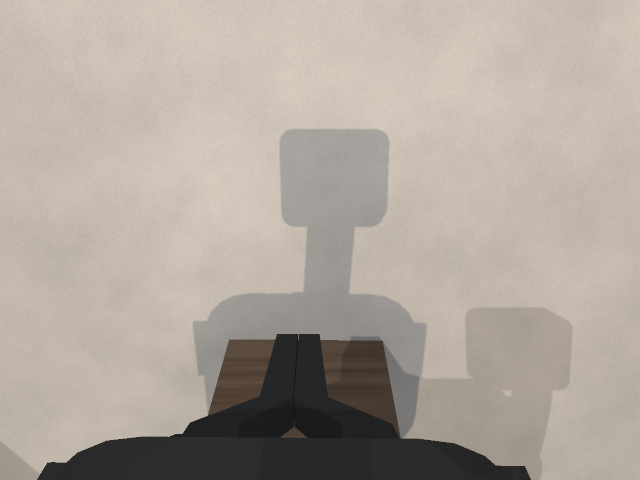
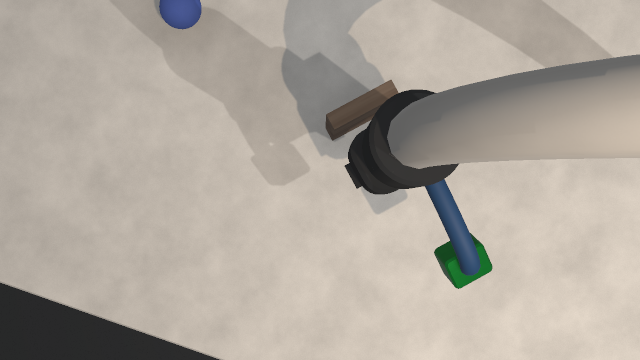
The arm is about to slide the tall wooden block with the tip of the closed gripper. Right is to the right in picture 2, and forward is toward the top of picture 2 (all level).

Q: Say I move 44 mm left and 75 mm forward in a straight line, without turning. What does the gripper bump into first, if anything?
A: The tall wooden block
